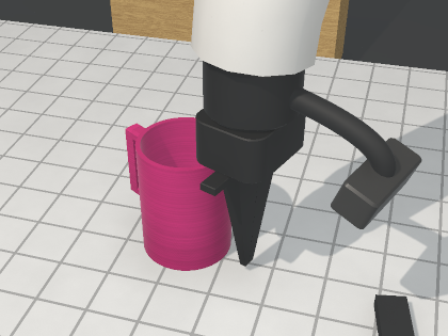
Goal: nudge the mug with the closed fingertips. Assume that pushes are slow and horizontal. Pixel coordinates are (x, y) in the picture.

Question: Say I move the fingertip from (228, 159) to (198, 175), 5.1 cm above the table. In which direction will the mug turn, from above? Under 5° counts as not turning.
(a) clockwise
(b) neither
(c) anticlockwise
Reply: b
